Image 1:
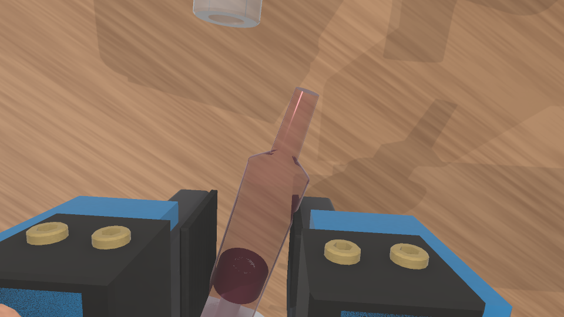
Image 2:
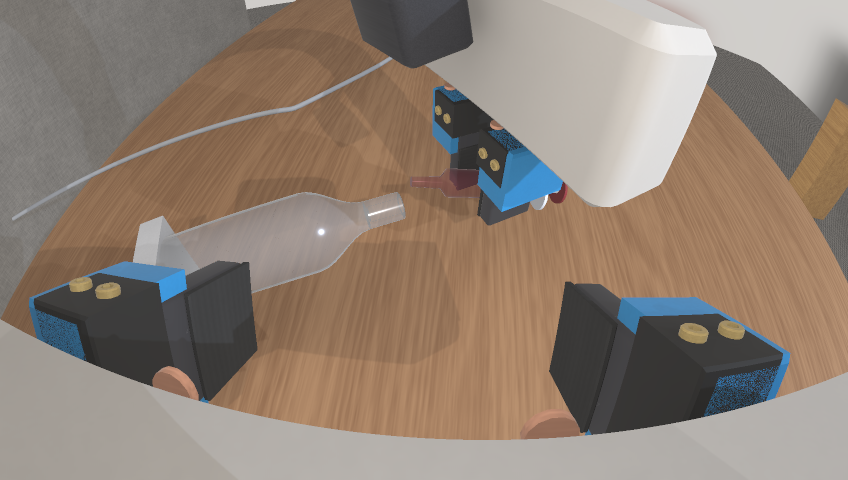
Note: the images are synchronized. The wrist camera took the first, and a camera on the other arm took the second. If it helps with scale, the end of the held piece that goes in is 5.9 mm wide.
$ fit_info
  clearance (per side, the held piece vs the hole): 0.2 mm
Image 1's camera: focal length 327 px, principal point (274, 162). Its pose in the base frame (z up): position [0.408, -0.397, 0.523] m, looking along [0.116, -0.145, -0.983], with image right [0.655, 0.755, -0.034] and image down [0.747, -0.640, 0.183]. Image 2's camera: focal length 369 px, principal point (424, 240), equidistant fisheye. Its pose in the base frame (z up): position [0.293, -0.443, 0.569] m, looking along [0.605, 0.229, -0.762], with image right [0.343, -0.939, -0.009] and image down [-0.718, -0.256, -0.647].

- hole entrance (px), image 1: (226, 19)
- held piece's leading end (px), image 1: (307, 91)
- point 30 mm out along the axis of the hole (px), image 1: (211, 186)
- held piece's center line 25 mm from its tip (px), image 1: (267, 202)
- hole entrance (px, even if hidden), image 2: (401, 205)
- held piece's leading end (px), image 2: (411, 181)
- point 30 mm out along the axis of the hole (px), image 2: (466, 186)
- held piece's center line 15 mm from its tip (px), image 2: (442, 182)
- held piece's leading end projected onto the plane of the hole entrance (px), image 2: (389, 187)
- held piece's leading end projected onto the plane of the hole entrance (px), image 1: (315, 34)
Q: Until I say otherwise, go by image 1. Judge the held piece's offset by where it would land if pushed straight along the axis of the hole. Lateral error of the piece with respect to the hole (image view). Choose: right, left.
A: Right
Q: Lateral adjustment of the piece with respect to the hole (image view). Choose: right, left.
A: Left
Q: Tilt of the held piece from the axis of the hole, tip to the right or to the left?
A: right
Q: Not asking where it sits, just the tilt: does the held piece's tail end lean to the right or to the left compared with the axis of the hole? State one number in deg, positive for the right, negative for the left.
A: -11
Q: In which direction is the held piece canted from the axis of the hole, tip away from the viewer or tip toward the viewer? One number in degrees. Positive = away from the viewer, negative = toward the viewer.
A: -12
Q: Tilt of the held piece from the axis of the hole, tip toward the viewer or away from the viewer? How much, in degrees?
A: 12° toward
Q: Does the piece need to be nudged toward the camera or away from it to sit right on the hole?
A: Toward it
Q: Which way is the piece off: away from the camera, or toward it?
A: away
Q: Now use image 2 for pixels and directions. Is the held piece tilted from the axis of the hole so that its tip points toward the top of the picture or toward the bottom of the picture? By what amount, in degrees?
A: 16° up
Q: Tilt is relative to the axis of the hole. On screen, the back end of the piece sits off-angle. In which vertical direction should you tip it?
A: Up
